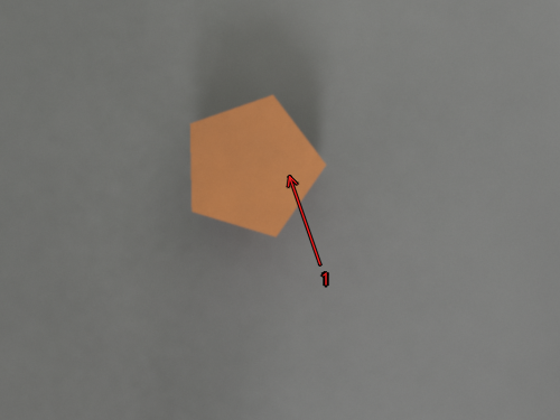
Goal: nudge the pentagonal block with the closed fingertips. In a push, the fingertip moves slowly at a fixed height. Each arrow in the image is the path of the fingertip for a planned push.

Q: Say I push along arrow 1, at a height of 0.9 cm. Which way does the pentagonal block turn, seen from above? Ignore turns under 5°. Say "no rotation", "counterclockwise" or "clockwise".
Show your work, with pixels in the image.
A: The push goes from (320, 264) to (289, 176).
In the image, it goes mostly up.
The center of mass is at (251, 166).
The push's line passes right of the center of mass.
Pushing up, right of the center of mass, turns it counterclockwise.
Answer: counterclockwise
